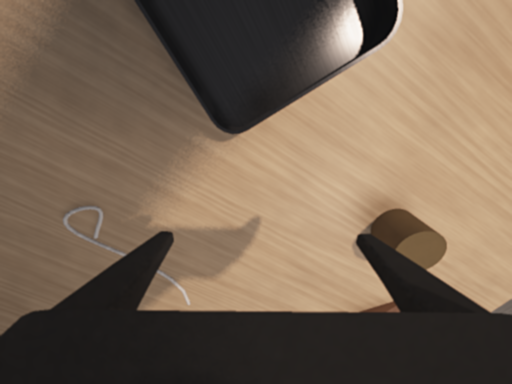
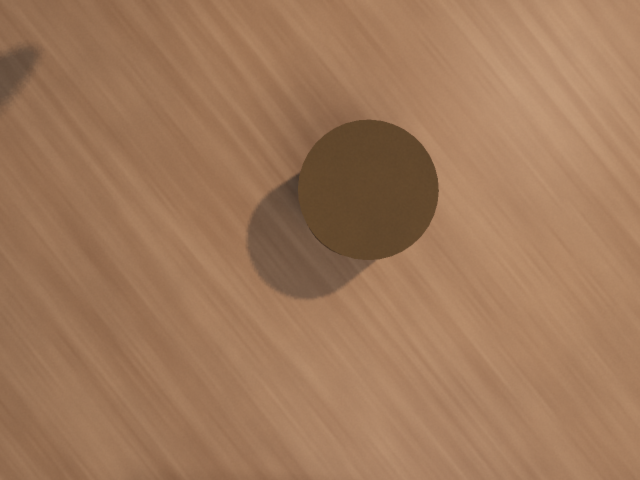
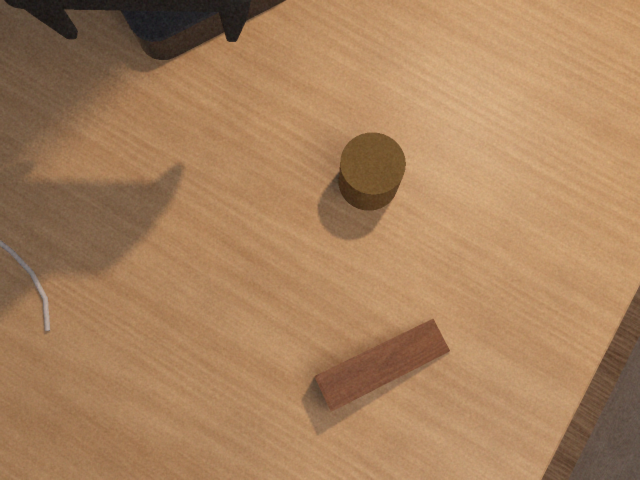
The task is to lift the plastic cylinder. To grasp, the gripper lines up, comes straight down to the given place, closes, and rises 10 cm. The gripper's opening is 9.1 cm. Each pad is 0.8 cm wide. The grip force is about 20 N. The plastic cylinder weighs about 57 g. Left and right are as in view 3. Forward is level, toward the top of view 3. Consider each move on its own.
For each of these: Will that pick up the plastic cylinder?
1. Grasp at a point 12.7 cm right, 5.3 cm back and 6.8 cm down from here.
Yes.
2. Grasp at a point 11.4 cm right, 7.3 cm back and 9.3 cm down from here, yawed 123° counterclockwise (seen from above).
No.
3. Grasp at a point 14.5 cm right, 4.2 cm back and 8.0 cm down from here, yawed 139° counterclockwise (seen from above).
No.
